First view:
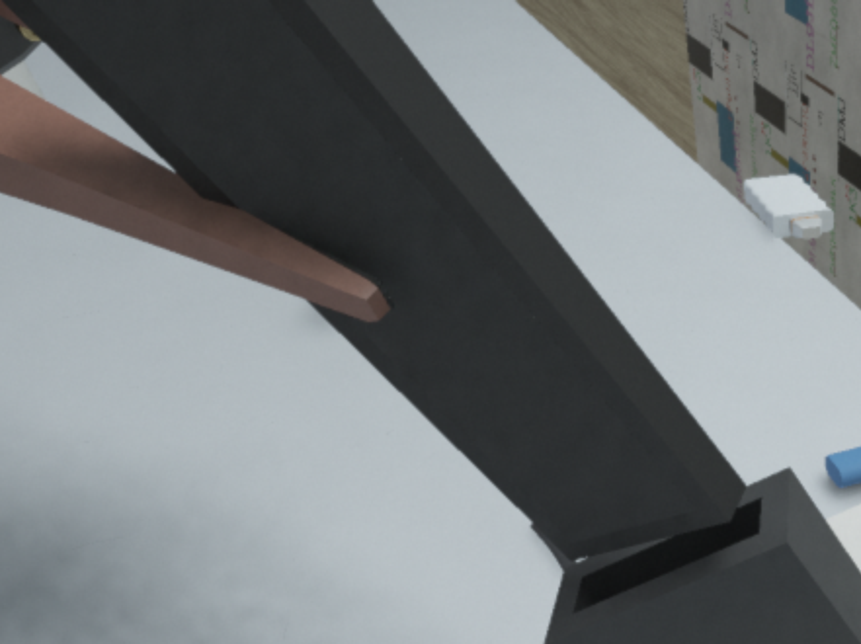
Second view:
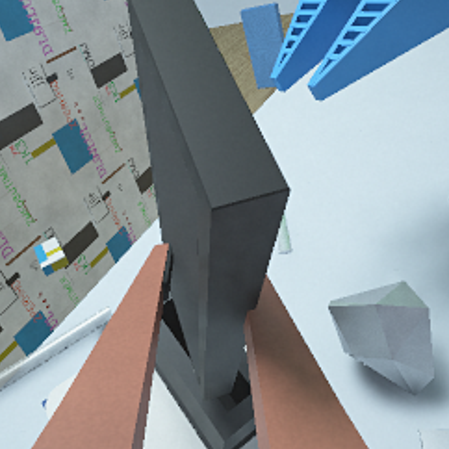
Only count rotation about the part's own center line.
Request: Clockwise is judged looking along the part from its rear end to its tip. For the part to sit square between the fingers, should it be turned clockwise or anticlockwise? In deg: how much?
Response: 18° clockwise
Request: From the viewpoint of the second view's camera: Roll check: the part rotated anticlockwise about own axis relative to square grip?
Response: Yes
